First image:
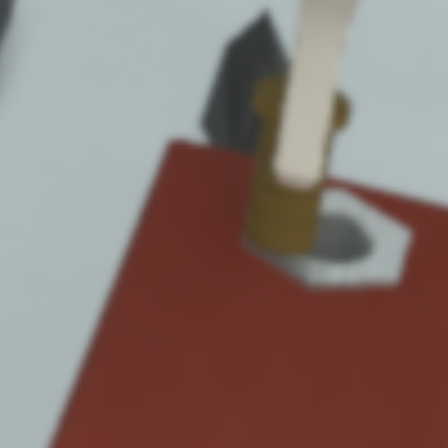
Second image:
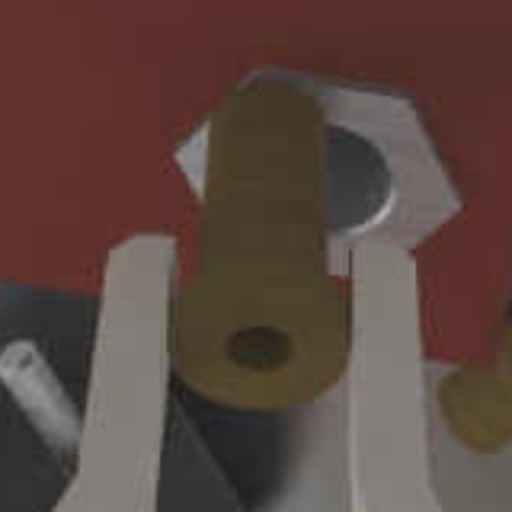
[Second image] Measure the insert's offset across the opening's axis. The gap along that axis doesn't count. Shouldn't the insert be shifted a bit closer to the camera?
No
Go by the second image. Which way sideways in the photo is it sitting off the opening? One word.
left
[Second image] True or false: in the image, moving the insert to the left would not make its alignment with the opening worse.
False
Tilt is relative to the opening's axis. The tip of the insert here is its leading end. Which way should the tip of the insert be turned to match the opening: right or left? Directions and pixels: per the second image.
Right
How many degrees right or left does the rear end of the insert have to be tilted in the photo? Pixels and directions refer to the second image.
7° left.
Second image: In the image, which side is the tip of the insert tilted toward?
Left
